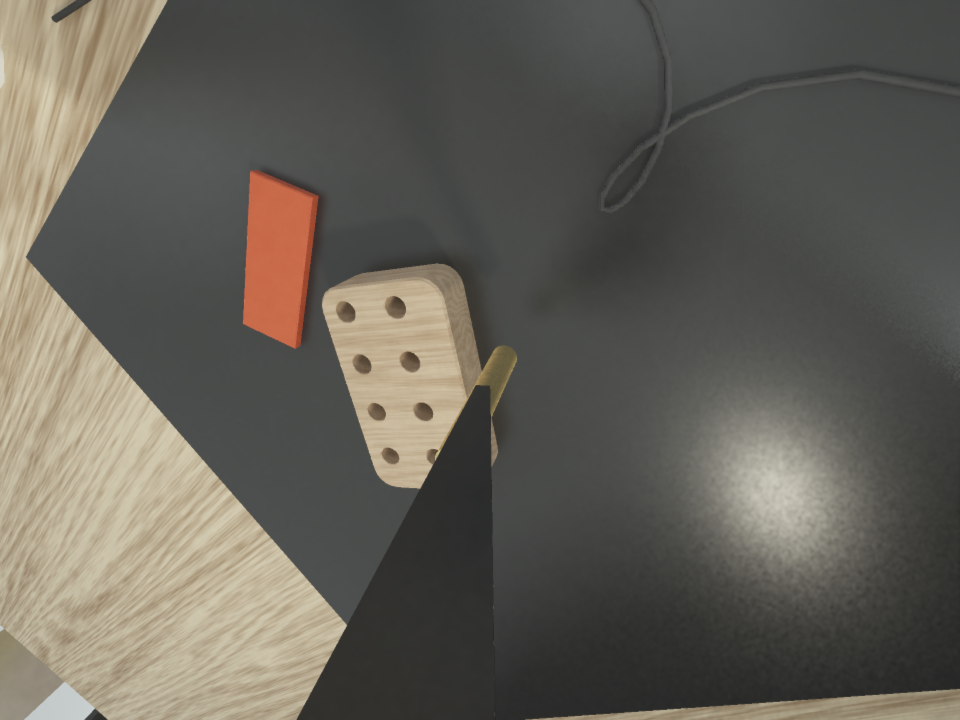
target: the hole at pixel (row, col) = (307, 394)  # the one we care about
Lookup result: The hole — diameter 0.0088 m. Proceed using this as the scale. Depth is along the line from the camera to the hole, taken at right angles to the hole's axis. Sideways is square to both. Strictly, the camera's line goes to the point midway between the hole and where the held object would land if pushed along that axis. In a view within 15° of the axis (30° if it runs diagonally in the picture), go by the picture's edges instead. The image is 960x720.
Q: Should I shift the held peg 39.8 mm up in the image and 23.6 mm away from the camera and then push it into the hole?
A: Not yet. Tilt the held peg's tail end 4° up in the image, pivoting on its tip. Then make that move, and guide it straight in.
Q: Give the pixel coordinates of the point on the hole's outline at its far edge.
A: (388, 314)
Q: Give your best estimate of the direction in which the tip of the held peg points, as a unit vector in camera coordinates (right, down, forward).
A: [0.27, -0.45, 0.85]
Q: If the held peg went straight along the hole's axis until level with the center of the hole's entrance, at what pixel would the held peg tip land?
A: (510, 348)
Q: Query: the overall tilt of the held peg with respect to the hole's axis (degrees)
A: 4
